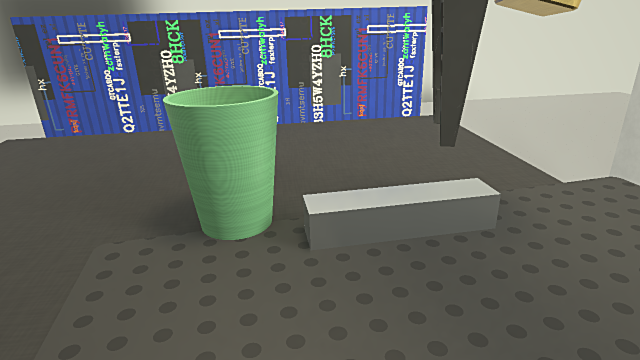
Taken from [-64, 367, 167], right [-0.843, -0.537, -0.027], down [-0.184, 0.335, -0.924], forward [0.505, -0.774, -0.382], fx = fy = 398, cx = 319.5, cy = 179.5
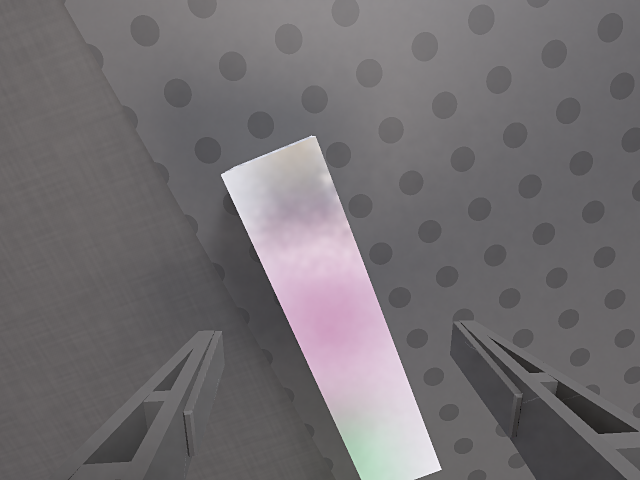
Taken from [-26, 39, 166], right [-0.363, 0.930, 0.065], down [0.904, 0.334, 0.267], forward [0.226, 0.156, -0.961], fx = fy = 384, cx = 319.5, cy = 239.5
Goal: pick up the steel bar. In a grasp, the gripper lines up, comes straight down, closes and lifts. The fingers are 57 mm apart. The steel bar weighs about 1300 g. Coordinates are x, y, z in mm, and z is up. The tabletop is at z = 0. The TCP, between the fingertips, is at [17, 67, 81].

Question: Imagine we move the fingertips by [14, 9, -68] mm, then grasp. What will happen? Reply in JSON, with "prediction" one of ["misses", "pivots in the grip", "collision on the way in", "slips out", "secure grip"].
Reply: {"prediction": "pivots in the grip"}
